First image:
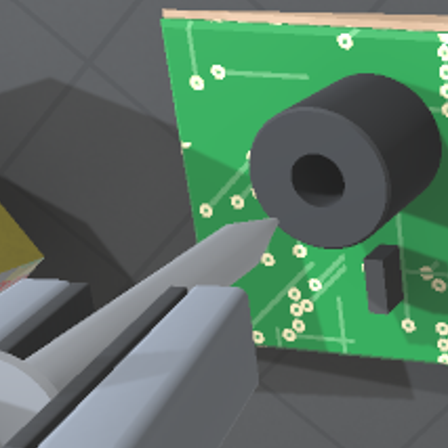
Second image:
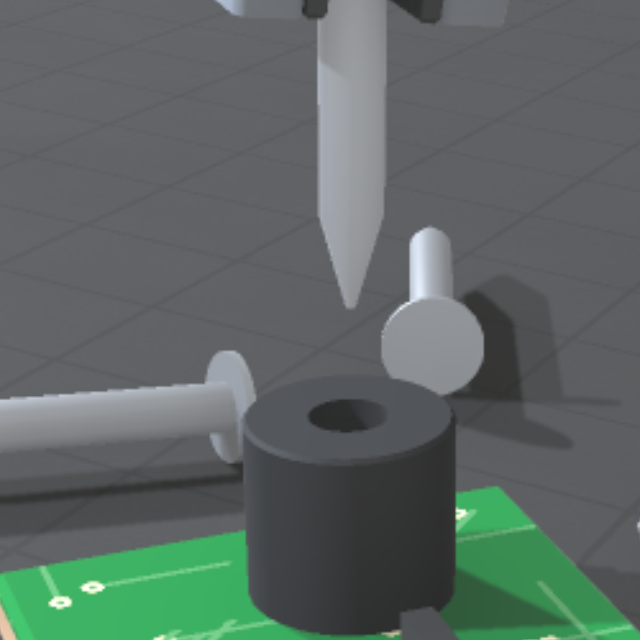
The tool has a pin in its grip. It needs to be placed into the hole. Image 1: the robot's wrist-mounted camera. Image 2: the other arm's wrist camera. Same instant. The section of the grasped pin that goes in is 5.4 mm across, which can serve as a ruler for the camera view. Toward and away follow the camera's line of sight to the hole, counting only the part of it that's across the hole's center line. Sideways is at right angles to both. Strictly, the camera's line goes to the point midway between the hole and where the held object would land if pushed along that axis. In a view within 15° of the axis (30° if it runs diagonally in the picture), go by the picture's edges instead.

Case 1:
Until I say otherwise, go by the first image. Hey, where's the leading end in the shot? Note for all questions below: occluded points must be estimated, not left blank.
(275, 220)
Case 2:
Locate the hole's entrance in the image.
(317, 180)
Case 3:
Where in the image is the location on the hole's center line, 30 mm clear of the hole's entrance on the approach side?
(172, 282)
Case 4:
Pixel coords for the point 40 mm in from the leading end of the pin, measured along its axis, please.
(40, 389)
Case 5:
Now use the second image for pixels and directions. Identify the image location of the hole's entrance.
(348, 415)
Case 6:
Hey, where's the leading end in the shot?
(350, 307)
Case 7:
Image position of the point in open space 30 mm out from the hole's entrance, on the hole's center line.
(342, 67)
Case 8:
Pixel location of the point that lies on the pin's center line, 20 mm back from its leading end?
(352, 65)
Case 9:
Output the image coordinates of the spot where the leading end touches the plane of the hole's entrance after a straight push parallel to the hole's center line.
(352, 420)
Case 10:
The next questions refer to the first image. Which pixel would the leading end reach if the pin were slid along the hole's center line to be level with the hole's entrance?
(318, 190)
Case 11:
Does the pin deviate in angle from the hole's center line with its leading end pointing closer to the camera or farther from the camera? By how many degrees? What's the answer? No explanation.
Farther, 2°
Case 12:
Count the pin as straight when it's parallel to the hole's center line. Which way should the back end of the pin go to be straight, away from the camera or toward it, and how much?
Away from the camera, 2 degrees.
